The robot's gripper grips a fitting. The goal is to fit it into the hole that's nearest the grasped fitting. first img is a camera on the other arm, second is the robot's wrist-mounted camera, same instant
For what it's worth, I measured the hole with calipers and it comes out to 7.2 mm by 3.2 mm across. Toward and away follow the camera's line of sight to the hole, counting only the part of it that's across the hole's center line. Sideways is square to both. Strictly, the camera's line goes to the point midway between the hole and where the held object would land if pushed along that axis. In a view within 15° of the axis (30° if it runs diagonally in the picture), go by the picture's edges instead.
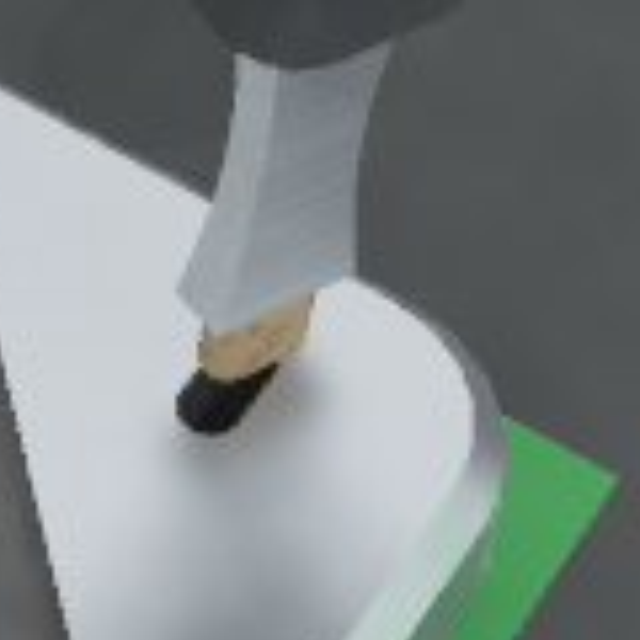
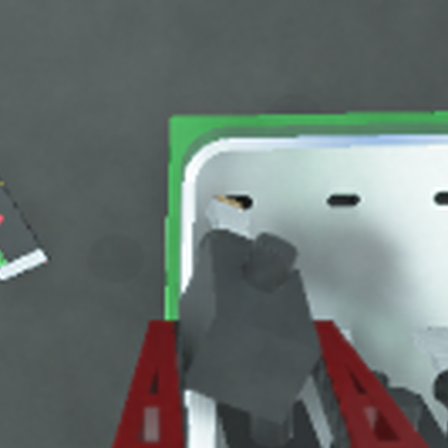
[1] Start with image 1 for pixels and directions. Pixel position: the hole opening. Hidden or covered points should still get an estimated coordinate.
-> [227, 382]
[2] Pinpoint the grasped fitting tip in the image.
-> [250, 348]
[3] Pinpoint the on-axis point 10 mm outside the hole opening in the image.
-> [242, 263]
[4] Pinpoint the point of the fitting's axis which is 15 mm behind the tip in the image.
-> [293, 149]
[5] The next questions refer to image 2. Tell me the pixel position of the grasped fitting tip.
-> [227, 204]
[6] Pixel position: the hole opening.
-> [236, 203]
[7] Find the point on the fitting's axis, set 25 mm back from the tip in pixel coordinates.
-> [233, 251]
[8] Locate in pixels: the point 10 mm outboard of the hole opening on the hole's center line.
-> [244, 221]
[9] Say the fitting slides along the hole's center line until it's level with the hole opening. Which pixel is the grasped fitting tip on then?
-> [226, 203]
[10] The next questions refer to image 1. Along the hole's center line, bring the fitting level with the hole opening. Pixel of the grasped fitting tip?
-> [249, 354]
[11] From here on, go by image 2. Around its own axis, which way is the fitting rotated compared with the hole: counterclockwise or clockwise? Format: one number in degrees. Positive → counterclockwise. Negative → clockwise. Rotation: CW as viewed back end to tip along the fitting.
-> -22
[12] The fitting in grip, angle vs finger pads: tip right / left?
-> right
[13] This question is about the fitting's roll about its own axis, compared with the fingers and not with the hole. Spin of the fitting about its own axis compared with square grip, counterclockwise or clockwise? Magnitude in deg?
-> 22° clockwise
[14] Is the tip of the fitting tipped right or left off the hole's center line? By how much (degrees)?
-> 5° right
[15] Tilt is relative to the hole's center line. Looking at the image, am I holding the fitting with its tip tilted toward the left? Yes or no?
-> No
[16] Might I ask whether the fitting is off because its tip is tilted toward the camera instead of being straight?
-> No
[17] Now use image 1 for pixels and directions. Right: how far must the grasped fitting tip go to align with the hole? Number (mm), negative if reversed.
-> -1.0
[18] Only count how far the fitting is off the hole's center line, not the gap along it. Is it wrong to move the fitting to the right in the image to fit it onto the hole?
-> Yes
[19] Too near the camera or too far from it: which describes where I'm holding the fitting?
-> Too far from it.
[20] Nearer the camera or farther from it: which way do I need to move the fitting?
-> Nearer the camera.
